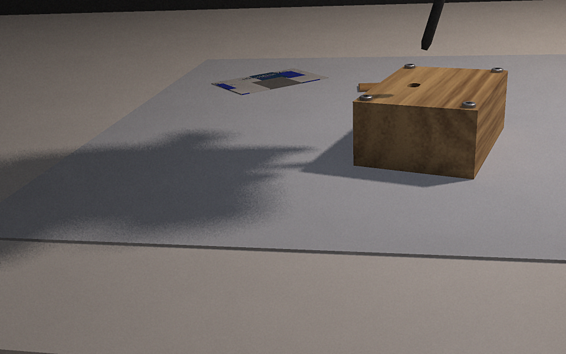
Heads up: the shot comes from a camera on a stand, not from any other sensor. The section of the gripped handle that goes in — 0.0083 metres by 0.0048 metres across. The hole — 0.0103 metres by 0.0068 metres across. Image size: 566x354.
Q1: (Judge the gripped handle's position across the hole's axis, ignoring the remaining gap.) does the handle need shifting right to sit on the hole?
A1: no
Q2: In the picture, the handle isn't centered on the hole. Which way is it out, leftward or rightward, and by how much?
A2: Rightward, 5.1 mm
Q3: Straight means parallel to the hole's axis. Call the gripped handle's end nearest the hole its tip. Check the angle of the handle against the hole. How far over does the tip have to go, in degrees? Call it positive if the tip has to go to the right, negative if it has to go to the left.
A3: +16.2°
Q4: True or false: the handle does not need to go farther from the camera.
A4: False
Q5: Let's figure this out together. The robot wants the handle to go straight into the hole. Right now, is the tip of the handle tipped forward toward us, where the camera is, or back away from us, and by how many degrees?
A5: Forward toward us, 11.9 degrees.
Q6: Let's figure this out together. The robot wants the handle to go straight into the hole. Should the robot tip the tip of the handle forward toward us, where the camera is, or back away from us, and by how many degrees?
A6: Back away from us, 11.9 degrees.
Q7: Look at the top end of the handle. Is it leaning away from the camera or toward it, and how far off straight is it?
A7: Away from the camera, 11.9 degrees
